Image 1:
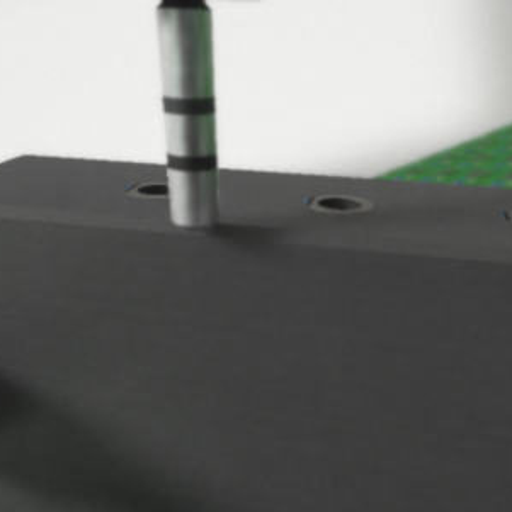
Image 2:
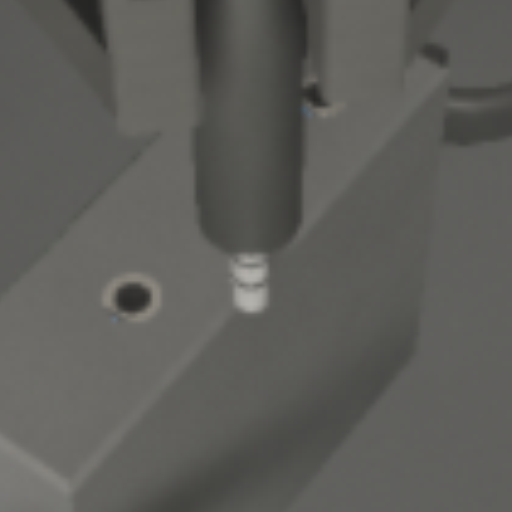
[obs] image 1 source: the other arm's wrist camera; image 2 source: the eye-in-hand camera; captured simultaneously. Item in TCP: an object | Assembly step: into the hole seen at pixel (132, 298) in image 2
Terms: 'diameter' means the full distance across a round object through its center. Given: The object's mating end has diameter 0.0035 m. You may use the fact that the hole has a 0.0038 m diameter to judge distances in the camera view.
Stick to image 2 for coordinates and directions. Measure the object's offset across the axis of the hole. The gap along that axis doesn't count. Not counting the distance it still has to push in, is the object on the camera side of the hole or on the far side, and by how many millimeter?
On the camera side, 1.2 mm.
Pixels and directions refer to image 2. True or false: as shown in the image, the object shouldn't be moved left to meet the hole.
False
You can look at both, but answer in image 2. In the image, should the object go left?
Yes
